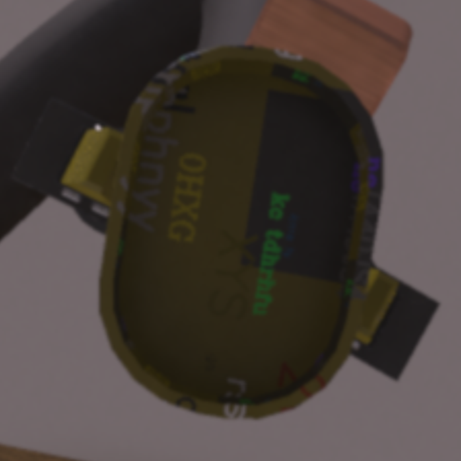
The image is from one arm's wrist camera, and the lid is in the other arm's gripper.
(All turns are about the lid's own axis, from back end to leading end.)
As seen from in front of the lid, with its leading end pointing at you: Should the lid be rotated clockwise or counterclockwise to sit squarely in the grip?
clockwise
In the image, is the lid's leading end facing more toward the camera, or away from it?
toward
